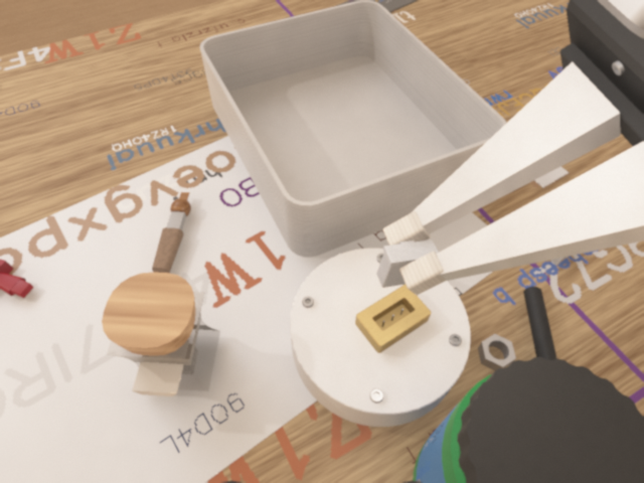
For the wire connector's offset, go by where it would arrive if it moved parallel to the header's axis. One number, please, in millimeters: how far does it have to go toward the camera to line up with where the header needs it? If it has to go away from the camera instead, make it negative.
+3.1 mm

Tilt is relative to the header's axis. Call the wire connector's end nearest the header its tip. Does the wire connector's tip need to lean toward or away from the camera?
It needs to lean away from the camera.

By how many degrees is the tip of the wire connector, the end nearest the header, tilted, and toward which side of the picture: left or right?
5° to the left

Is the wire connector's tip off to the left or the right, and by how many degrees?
The left, 5°

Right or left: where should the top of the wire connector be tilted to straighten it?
left

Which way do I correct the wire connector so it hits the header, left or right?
right

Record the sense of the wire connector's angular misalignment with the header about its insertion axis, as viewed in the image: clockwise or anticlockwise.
clockwise

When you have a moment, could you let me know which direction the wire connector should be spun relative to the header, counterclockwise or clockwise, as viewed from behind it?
Counterclockwise

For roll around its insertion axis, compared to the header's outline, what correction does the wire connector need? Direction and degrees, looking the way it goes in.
Counterclockwise 19°
